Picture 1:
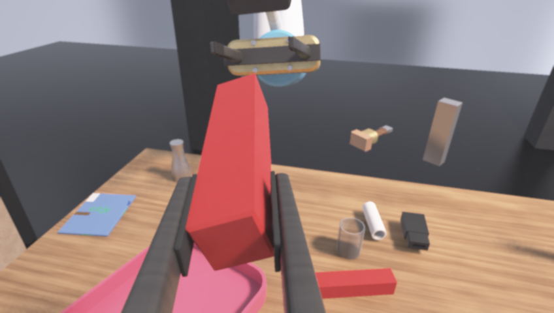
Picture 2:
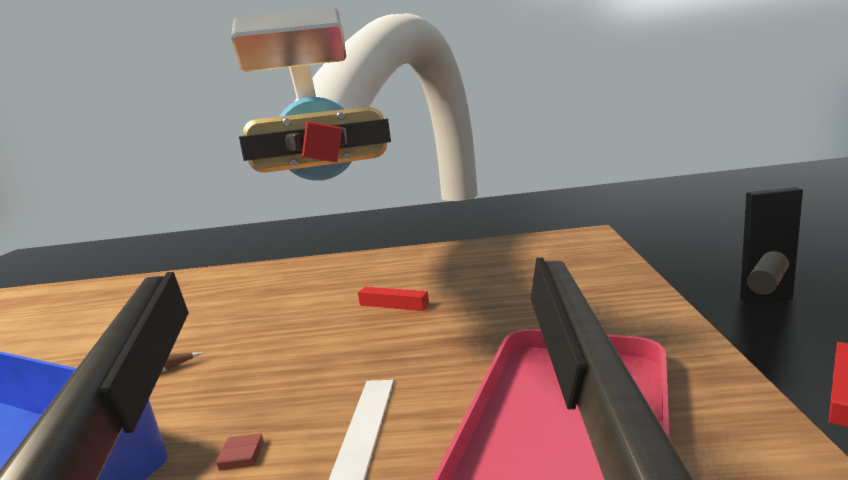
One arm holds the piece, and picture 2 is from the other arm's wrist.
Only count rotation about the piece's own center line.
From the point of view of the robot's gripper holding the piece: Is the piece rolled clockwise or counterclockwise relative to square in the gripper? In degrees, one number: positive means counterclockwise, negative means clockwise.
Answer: 17

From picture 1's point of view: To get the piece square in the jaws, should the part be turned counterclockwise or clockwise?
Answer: clockwise

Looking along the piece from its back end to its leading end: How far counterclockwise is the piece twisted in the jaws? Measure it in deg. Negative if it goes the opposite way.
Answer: 17

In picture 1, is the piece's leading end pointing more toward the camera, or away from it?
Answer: away
